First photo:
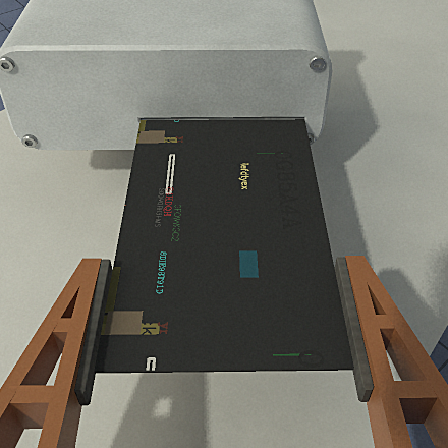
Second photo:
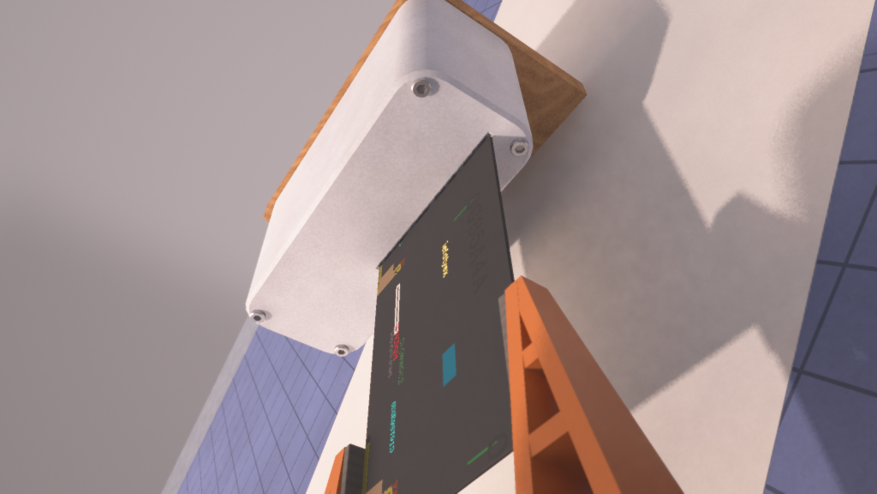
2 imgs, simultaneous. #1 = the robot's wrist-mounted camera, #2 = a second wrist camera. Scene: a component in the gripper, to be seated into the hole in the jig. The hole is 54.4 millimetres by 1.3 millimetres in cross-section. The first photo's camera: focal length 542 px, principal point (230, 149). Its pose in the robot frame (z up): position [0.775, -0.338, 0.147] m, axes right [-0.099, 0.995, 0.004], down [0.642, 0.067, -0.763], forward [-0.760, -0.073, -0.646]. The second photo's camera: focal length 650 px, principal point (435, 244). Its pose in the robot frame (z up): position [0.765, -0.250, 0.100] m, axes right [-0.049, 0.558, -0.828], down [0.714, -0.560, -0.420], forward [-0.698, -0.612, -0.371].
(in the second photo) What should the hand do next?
It's lined up and straight, so push it straight in.
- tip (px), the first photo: (222, 120)
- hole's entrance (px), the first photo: (222, 119)
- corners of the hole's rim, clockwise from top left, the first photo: (142, 118), (302, 118), (301, 121), (143, 121)
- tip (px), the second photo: (431, 207)
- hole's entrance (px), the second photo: (430, 207)
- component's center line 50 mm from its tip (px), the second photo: (433, 348)
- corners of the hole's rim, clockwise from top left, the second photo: (486, 137), (490, 139), (383, 267), (379, 265)
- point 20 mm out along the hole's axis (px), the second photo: (431, 255)
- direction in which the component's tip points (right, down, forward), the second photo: [-0.01, -0.65, 0.76]
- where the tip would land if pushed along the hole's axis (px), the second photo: (431, 207)
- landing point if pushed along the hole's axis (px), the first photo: (222, 120)
